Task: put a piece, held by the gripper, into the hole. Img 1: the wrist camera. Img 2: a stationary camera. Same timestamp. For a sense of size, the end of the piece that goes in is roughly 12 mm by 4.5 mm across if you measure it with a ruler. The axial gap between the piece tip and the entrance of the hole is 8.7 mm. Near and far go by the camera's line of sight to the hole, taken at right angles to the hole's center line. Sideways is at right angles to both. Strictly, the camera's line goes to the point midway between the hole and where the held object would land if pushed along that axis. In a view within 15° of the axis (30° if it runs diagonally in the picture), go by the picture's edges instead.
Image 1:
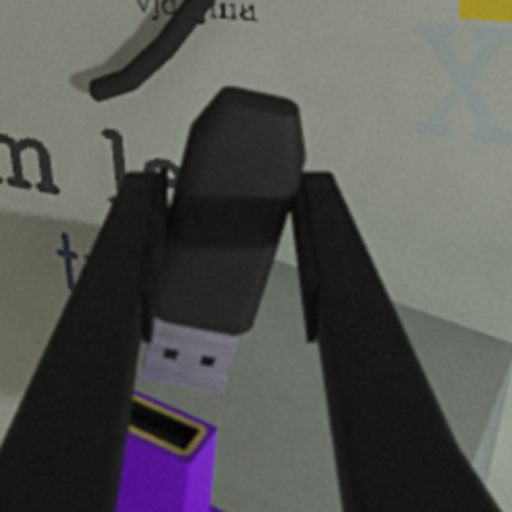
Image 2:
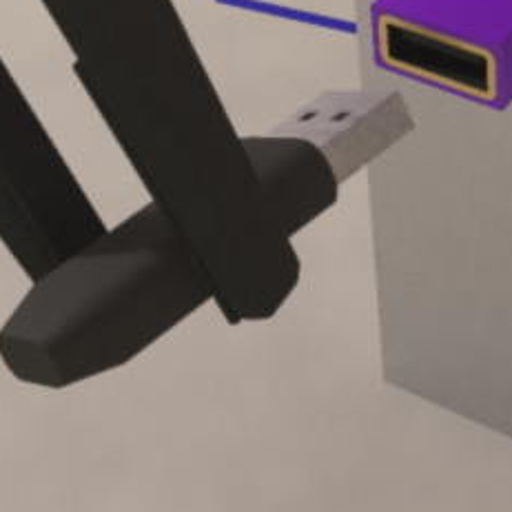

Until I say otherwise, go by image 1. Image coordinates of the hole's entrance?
(156, 423)

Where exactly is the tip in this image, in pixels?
(181, 376)

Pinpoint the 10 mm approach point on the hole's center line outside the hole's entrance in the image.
(160, 367)

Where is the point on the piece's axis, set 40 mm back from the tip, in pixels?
(248, 141)

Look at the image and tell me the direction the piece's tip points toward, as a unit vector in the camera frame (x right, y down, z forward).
[-0.23, 0.88, 0.41]

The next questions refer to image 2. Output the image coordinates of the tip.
(371, 107)

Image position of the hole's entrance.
(436, 57)

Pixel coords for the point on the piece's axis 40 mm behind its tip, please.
(76, 325)

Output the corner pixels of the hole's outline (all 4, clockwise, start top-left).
(385, 21), (487, 56), (488, 93), (388, 57)

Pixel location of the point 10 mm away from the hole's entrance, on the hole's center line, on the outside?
(385, 111)

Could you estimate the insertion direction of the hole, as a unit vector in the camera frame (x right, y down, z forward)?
[0.56, -0.49, 0.66]

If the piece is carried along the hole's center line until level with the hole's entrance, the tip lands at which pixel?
(415, 61)

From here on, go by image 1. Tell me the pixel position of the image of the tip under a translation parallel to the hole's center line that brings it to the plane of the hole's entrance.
(177, 424)

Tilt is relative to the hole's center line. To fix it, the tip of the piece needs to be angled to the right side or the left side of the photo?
It needs to be angled to the right side.

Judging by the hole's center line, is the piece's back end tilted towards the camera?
Yes

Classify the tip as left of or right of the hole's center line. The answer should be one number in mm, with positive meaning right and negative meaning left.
3

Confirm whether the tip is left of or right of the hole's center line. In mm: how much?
Right, 3 mm

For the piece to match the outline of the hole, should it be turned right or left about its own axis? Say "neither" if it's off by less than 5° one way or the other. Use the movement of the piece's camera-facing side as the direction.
Left

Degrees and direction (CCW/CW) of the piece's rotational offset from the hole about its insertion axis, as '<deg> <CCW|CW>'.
28 CCW

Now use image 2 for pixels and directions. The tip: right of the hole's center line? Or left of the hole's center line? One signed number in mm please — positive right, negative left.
-1

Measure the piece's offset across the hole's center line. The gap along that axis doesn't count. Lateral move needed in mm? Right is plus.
1 mm
